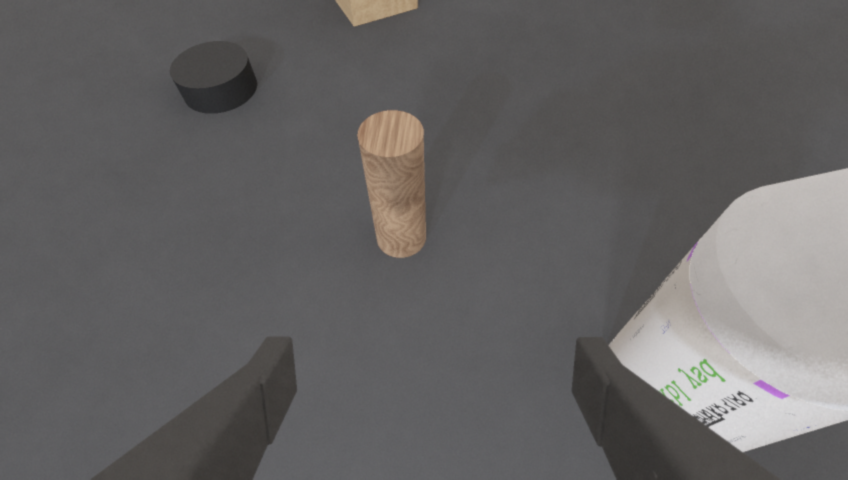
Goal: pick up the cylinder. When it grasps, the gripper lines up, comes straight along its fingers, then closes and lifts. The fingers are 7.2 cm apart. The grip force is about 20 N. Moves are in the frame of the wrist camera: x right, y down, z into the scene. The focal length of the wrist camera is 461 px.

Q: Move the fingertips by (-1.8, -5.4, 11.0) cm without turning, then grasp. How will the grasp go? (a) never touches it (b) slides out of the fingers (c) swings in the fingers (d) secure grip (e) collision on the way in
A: d

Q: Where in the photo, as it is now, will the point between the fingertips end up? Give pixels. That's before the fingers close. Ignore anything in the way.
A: (392, 195)

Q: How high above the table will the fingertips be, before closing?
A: 4.5 cm

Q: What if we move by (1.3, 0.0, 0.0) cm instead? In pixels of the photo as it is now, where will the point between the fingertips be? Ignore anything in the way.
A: (485, 364)

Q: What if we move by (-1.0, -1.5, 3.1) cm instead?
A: (399, 294)

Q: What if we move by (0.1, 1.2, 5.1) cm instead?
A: (434, 359)

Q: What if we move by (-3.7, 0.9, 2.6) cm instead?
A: (315, 370)

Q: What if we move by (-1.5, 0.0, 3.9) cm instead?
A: (386, 333)

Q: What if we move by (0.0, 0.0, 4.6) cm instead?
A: (431, 330)

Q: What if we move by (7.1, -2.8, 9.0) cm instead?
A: (586, 249)

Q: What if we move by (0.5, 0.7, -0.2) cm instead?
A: (451, 395)
